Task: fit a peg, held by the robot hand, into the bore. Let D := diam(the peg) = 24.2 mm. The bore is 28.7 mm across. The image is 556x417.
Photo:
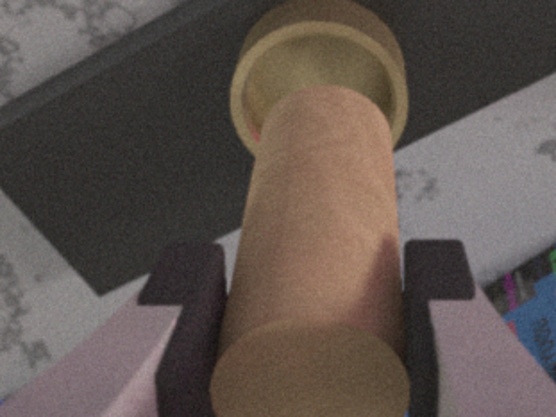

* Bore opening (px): (319,105)
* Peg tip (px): (326,145)
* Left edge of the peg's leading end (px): (260,140)
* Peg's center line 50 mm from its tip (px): (315,320)
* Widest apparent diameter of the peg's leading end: 132 px
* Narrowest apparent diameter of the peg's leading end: 116 px
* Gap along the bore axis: 15.3 mm
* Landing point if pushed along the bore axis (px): (328,108)
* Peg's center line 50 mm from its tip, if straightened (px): (315,320)
